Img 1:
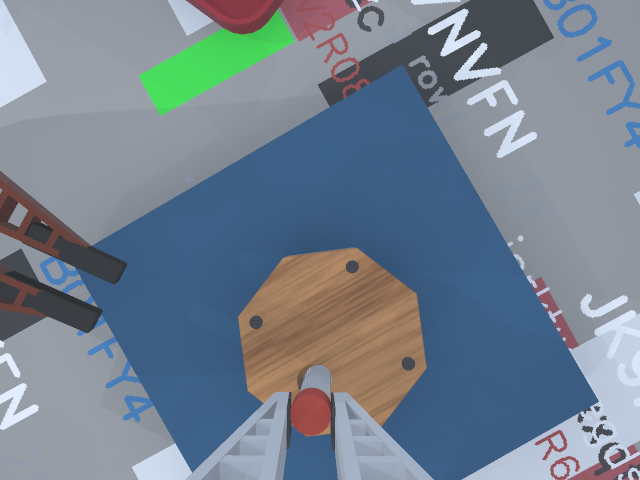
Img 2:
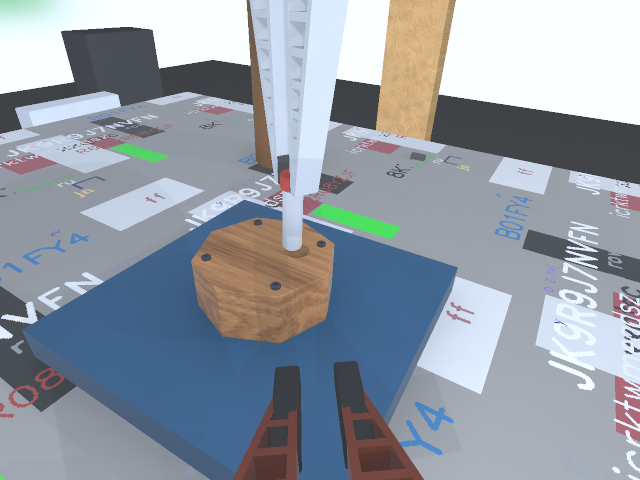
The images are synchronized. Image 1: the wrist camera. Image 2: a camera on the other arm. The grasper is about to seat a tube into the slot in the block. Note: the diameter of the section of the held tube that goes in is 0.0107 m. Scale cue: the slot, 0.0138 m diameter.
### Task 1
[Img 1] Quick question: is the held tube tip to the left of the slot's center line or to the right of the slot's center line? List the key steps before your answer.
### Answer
Leading end at (318, 377), slot at (314, 381)
Gap along the axis ≈ 2.8 mm
Pushed straight in, it lands at (318, 375)
Its miss has a component of 4.0 px to the right
Scale that way ≈ 2.49 px/mm
Offset = 4.0 / 2.49 = 1.6 mm
So: Right

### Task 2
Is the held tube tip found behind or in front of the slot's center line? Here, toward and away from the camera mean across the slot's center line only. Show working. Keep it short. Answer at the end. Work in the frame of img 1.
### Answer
Img 1: leading end at (318, 377), slot at (314, 381)
Img 2: leading end at (292, 245), slot at (297, 250)
Let g be the gap along the axis, d the offset away from img 1's camera, and s the offset to the right in img 1
s ≈ 1.6 mm
In img 1 it looks -1.6 mm out along the axis: 0.27 g + 0.96 d - 0.01 s = -1.6
In img 2 it looks 2.7 mm out along the axis: 0.83 g + 0.21 d + 0.52 s = 2.7
Solving: g = 2.9 mm, d = -2.5 mm
So: In front

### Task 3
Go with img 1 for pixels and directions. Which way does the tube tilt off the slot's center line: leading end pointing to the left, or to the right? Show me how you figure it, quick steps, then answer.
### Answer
Leading end at (318, 377)
30 mm back along its center line: (313, 401)
If it were straight, that would be at (316, 401)
The difference has a component of 3.2 px to the left
At about 2.97 px/mm, that's 3.2 / 2.97 = 1.1 mm
Its back end leans asin(1.1 / 30) = 2° that way, so its leading end points to the right
So: Right
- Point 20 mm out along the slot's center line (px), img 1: (312, 396)
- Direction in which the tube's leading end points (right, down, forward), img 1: [0.06, 0.00, 1.00]
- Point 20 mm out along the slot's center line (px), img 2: (297, 219)
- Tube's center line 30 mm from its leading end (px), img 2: (292, 197)
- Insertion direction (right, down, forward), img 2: [-0.03, 0.85, 0.53]
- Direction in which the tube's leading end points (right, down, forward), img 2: [-0.05, 0.83, 0.56]
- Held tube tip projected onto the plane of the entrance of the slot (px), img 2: (292, 250)
